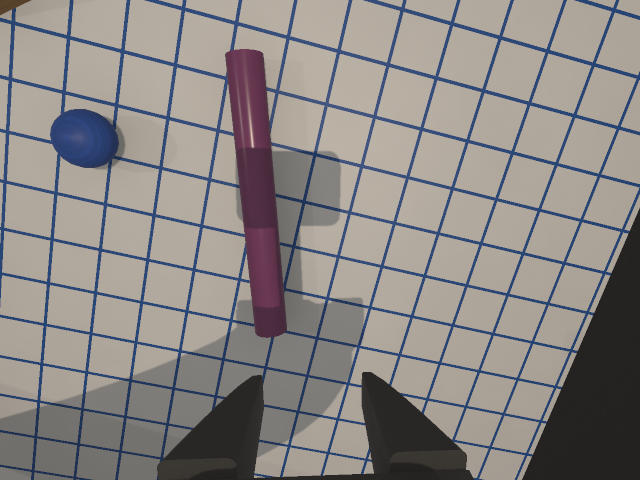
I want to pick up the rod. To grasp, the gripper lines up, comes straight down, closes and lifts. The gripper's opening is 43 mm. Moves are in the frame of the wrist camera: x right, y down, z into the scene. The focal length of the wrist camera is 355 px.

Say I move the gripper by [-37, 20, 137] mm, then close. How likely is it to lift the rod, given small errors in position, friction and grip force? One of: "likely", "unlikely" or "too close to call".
unlikely

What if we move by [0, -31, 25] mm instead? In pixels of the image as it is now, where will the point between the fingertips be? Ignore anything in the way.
[313, 307]

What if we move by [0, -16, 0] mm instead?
[312, 353]

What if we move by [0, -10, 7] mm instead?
[312, 362]

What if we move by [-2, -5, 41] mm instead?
[310, 349]
